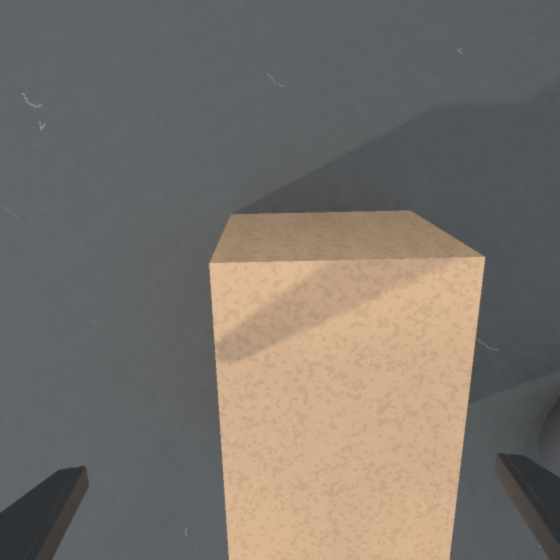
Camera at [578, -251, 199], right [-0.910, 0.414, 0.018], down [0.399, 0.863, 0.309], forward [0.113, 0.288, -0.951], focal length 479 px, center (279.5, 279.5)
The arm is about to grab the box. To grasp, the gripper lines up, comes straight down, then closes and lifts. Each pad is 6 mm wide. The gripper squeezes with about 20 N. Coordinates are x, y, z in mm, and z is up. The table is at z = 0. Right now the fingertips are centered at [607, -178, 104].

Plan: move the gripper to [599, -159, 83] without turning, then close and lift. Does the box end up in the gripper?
No

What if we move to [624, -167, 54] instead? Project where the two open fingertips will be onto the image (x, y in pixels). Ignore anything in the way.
[113, 415] and [394, 407]

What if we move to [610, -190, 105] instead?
[46, 443] and [467, 430]
